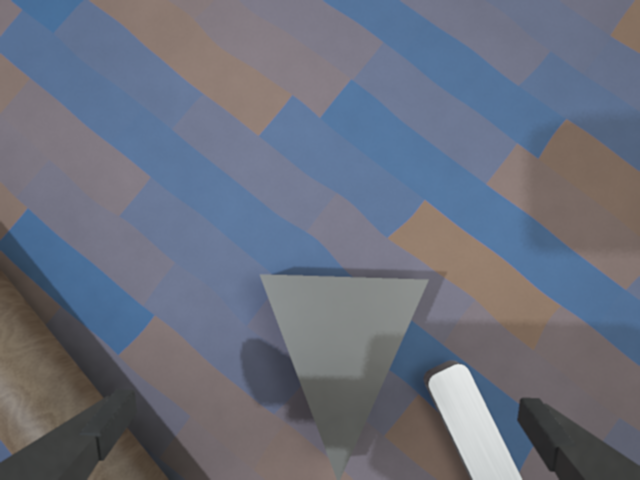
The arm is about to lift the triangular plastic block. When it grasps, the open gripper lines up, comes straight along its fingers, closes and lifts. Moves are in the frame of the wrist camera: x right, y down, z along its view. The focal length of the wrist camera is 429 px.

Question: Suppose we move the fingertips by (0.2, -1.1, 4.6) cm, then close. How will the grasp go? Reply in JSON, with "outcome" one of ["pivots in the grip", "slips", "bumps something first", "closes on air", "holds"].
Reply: {"outcome": "holds"}
